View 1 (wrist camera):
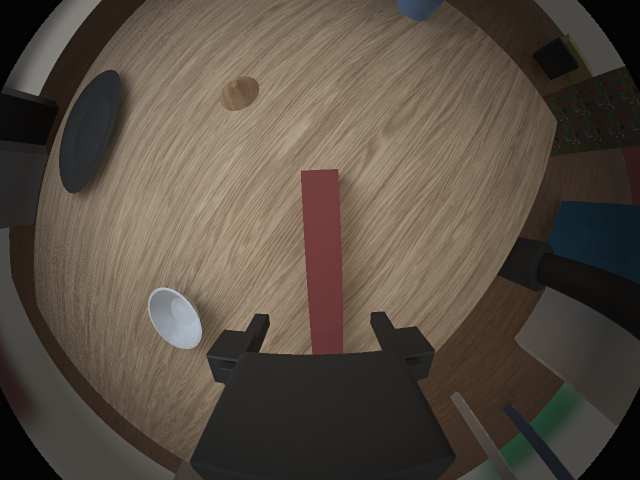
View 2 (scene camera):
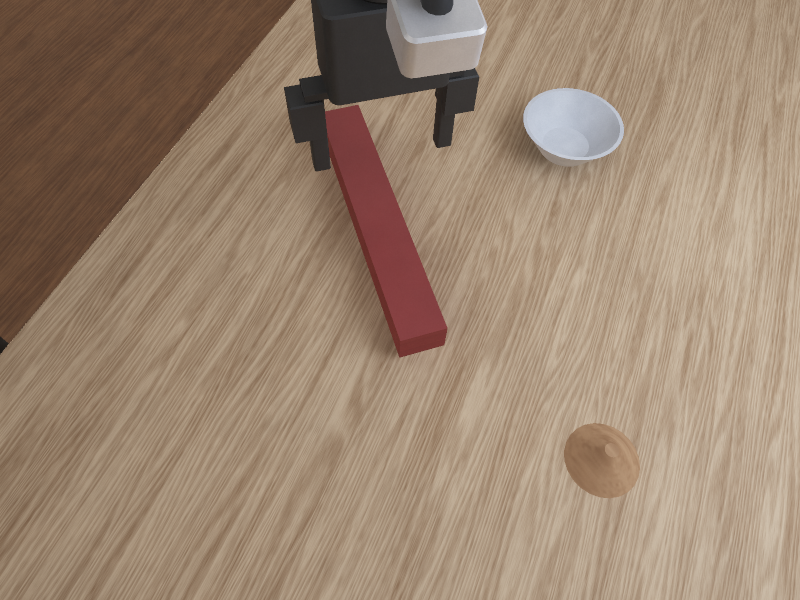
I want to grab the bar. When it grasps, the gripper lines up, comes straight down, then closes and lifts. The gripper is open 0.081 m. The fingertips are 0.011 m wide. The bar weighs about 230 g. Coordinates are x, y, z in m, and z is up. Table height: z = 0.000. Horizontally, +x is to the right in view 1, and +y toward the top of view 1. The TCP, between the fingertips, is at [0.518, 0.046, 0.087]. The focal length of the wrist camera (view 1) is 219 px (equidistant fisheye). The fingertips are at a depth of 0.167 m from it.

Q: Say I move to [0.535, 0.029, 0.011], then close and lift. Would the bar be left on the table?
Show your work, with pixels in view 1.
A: Open fingertips: [299, 300] and [368, 298]
Their height above the table: 0.011 m
Way in: clear.
The fingers overlap it by 0.018 m from their tips.
Width at the pads: 0.037 m
Once gripped, the pads press on it about 5° from head-on.
Weight: about 230 g
Center of mass: [324, 285], 0.020 m horizontally from the middle of where it's gripped
The pads can hold that.
Answer: No.

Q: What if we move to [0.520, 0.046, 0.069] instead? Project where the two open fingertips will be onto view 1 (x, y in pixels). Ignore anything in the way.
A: [275, 309] and [367, 308]

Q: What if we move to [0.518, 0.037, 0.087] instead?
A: [270, 328] and [369, 326]
